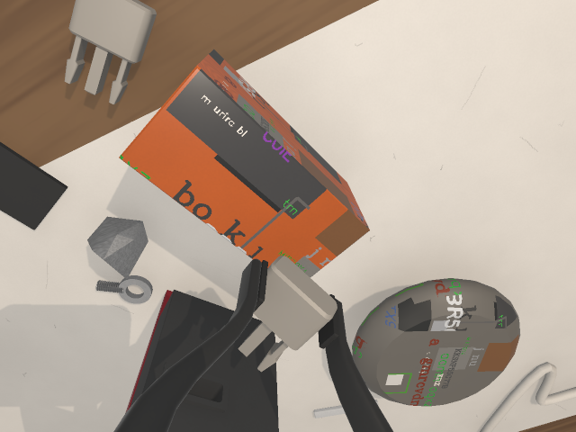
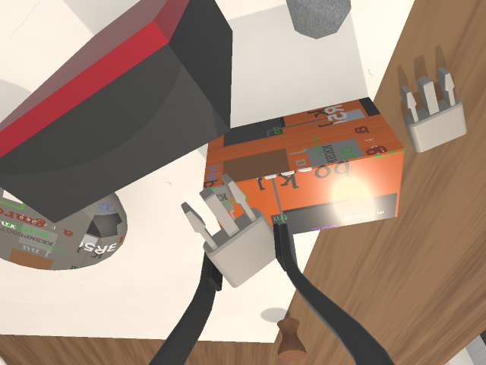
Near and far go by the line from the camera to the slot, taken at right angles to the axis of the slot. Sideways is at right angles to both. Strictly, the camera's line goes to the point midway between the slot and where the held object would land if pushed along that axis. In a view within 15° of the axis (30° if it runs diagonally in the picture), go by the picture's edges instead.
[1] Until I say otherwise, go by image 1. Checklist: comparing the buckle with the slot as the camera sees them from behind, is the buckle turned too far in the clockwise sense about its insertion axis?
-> Yes

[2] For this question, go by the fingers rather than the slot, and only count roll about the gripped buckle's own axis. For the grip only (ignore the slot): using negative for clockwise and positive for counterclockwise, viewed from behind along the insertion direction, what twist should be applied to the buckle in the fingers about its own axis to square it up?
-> 26°

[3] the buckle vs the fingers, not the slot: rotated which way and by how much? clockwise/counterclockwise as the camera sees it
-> clockwise, 26°

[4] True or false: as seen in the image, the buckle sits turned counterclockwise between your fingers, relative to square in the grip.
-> False

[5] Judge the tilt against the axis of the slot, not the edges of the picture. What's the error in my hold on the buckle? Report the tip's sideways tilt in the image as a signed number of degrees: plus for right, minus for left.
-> -6°

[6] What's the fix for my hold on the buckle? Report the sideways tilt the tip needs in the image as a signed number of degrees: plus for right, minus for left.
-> 6°

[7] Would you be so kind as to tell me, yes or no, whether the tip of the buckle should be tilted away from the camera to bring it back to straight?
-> No

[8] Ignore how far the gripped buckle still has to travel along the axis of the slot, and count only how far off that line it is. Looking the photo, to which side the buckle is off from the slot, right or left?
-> Right

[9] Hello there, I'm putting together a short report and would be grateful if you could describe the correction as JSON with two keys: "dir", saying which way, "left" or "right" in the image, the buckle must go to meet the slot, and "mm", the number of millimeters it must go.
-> {"dir": "left", "mm": 8}

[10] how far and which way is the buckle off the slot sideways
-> 8 mm right

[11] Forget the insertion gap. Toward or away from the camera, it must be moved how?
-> Toward the camera
